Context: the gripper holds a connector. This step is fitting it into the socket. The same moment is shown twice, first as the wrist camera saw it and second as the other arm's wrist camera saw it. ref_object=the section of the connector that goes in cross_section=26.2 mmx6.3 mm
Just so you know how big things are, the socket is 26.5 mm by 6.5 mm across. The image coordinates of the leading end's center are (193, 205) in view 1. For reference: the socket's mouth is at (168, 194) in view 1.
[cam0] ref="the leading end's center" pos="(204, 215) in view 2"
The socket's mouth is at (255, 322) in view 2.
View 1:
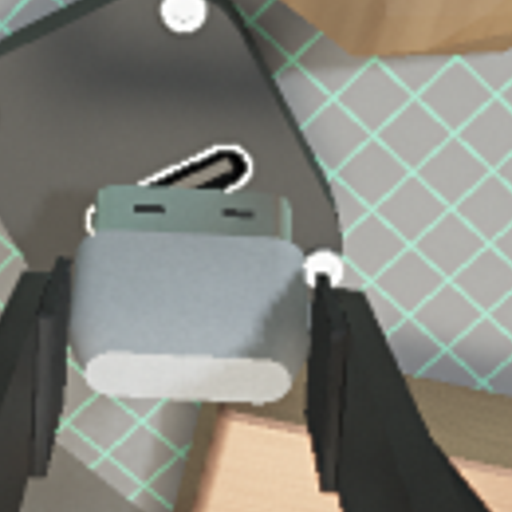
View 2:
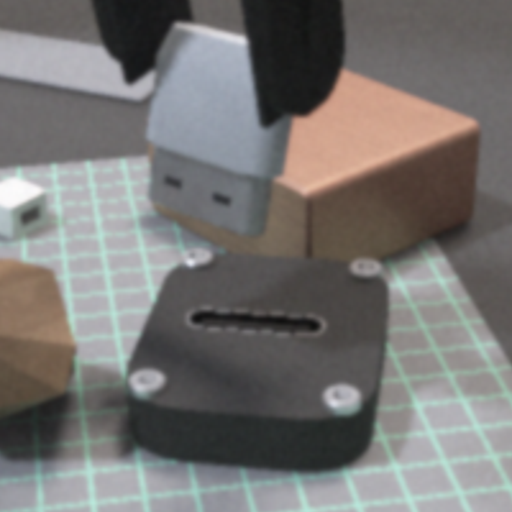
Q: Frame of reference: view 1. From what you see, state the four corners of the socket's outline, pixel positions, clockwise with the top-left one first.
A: (82, 213), (235, 140), (254, 176), (102, 247)
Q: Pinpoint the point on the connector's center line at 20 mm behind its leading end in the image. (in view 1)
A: (190, 308)
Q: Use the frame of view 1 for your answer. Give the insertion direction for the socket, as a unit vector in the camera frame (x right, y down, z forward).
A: [0.00, -0.34, 0.94]
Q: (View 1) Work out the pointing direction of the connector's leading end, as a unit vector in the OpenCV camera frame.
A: [0.00, -0.59, 0.81]
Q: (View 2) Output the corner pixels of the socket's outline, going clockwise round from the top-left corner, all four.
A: (192, 308), (324, 318), (320, 335), (186, 325)
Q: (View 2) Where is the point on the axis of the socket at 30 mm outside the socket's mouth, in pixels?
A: (253, 181)
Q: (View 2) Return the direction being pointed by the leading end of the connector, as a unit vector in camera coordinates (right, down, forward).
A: [-0.15, 0.92, 0.37]
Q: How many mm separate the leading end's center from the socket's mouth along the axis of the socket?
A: 25.8 mm
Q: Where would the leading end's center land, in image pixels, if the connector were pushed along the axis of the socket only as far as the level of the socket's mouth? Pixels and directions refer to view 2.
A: (208, 336)
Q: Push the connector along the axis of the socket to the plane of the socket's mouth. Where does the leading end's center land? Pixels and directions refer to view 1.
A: (195, 137)
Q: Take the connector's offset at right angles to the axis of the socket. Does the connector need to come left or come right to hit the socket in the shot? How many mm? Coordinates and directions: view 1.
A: Left, 3.6 mm
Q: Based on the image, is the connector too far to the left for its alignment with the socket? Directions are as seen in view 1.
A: No
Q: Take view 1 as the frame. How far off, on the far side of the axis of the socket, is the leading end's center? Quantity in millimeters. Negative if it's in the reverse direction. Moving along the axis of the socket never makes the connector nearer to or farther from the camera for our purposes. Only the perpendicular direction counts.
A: -9.6
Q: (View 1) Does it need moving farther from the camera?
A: Yes.
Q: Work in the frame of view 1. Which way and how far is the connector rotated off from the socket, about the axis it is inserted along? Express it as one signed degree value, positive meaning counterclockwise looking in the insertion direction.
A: -31°
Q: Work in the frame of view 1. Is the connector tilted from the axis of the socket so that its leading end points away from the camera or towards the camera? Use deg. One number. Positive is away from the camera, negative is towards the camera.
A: -16
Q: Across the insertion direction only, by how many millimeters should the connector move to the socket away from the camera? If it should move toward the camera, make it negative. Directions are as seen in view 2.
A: +4.9 mm
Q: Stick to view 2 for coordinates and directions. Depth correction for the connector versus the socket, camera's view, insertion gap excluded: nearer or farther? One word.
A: farther
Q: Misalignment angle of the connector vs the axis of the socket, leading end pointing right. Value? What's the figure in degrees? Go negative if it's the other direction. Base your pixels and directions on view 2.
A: -10
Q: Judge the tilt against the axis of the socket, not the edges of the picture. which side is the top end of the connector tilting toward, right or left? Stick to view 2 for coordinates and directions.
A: right
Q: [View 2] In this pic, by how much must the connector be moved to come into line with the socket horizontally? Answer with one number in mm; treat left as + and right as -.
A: -9.0 mm
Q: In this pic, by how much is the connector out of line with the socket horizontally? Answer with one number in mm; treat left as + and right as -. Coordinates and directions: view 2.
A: +9.0 mm
